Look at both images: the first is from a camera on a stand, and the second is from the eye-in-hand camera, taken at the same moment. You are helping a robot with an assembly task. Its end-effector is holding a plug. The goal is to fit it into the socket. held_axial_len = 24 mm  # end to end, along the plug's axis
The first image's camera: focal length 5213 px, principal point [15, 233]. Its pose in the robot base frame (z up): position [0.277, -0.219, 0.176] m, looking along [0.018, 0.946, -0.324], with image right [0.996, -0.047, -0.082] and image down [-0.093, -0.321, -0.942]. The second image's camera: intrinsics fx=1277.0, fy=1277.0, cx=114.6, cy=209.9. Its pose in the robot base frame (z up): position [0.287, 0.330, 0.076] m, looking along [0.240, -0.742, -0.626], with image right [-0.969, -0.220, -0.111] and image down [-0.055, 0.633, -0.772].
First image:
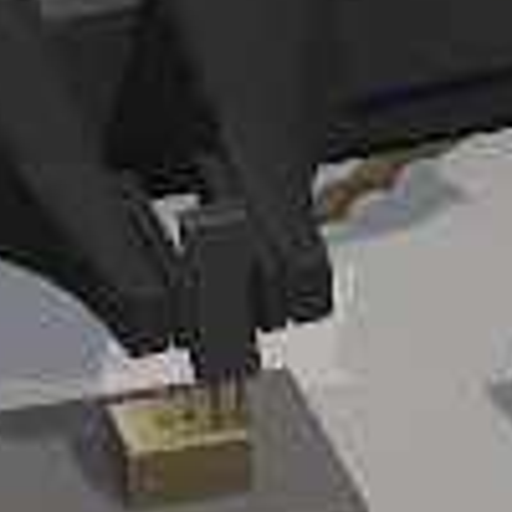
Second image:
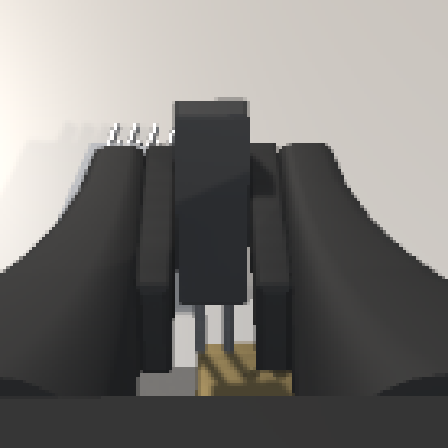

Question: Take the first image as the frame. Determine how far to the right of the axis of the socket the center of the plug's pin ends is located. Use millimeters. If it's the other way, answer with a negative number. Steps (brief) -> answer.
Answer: Tip at [230, 425], socket at [176, 418]
Gap along the axis ≈ 0.2 mm
Pushed straight in, it lands at [230, 427]
Its miss has a component of 53.7 px to the right
Scale that way ≈ 10.32 px/mm
Offset = 53.7 / 10.32 = 5.2 mm
So: +5.2
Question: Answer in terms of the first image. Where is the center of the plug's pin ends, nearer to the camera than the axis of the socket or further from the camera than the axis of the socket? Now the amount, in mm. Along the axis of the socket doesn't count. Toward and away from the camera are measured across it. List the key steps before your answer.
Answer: The first image: tip at [230, 425], socket at [176, 418]
The second image: tip at [214, 349], socket at [266, 373]
Let g be the gap along the axis, d the offset away from the first image's camera, and s the offset to the right in the first image
s ≈ 5.2 mm
In the first image it looks -0.9 mm out along the axis: 0.87 g + 0.49 d = -0.9
In the second image it looks 2.3 mm out along the axis: 0.79 g - 0.6 d + 0.15 s = 2.3
Solving: g = 0.2 mm, d = -2.2 mm
So: nearer, 2.2 mm
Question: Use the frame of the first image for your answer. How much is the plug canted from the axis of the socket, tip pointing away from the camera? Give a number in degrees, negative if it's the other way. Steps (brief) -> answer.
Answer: Tip at [230, 425]
20 mm back along its center line: [215, 247]
If it were straight, that would be at [224, 241]
The difference has a component of 4.5 px nearer to the camera
At about 4.87 px/mm, that's 4.5 / 4.87 = 0.9 mm
Its tail end leans asin(0.9 / 20) = 3° that way, so its tip points further from the camera
So: +3
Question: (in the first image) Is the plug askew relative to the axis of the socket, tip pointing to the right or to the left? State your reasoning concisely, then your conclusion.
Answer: Tip at [230, 425]
20 mm back along its center line: [215, 247]
If it were straight, that would be at [224, 241]
The difference has a component of 8.4 px to the left
At about 10.55 px/mm, that's 8.4 / 10.55 = 0.8 mm
Its tail end leans asin(0.8 / 20) = 2° that way, so its tip points to the right
So: right
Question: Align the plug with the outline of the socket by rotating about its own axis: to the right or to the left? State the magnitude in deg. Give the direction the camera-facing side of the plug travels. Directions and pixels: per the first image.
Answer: Unclear from this view: probably between 9° left and 21° right. I'd look again from closer, or from another side.
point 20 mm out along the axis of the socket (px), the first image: [169, 235]
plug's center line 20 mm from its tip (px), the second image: [211, 150]
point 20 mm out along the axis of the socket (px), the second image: [255, 174]
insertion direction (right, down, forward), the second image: [0.10, 0.86, 0.51]
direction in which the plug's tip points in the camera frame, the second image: [0.05, 0.88, 0.48]
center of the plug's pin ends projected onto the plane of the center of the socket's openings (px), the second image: [214, 351]
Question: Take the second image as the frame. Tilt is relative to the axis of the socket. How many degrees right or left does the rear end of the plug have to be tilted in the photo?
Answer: 3° left.
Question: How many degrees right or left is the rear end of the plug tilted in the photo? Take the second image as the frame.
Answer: 3° right.
